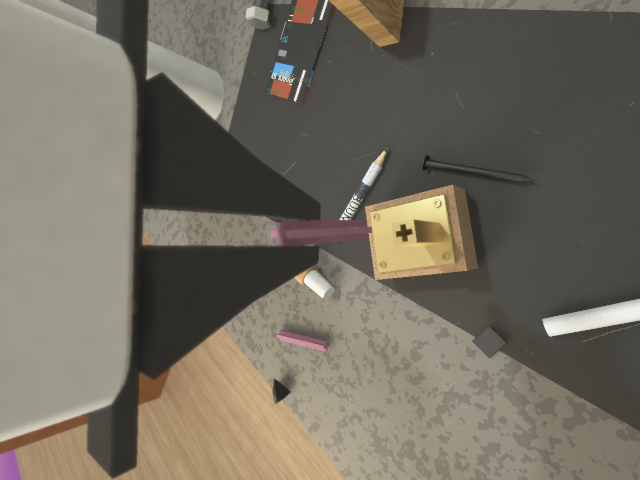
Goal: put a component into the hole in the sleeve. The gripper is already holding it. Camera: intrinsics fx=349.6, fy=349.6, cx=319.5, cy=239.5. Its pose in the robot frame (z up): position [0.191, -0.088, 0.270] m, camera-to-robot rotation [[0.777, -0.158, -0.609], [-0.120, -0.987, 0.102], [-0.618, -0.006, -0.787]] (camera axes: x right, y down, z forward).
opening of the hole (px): [403, 232]
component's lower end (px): [363, 229]
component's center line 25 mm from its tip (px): [335, 230]
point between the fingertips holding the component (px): [316, 233]
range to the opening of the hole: 21.3 cm
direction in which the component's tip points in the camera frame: [0.61, -0.05, 0.79]
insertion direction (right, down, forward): [0.62, 0.01, 0.79]
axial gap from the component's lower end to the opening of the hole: 38.8 mm
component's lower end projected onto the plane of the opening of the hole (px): [397, 231]
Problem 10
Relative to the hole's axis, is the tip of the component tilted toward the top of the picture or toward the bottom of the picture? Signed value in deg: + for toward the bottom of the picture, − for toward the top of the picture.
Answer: -3
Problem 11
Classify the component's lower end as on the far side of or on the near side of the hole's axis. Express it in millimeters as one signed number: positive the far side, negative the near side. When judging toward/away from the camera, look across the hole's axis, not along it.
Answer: +4.1
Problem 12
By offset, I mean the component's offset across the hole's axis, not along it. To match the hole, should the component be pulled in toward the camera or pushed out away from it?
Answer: Pulled in
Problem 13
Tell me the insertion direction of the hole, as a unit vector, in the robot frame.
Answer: [0.00, 0.00, -1.00]
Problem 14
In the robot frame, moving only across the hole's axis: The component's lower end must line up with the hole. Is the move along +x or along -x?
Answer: +x
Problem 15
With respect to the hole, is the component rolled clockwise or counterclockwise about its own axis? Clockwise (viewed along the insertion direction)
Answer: clockwise
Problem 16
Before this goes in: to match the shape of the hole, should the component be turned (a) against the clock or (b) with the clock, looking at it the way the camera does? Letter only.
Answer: a
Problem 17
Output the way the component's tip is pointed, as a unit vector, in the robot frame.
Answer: [0.00, 0.06, -1.00]
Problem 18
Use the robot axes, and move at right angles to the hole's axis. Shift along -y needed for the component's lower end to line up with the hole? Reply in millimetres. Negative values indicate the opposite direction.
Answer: +1.5
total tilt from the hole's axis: 3°
